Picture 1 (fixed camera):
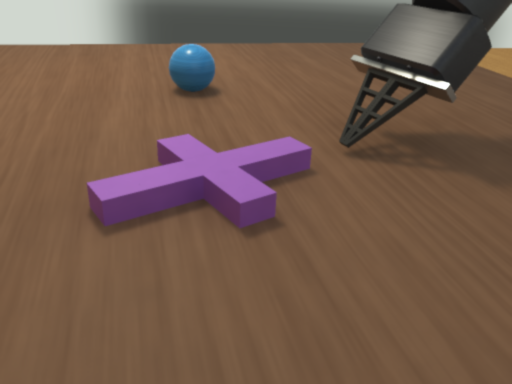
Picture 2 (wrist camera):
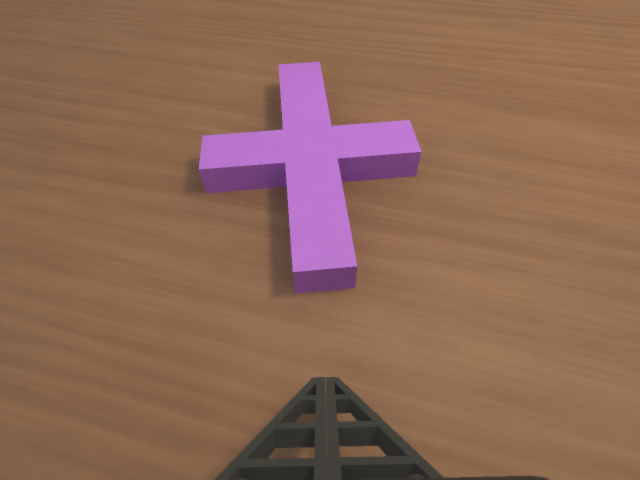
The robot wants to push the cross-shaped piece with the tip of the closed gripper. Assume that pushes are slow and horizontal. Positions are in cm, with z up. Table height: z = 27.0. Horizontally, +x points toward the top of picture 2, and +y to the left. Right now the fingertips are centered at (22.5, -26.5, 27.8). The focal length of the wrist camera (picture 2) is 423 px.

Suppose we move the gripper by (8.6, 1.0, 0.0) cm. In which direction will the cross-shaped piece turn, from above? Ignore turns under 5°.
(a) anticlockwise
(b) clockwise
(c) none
c
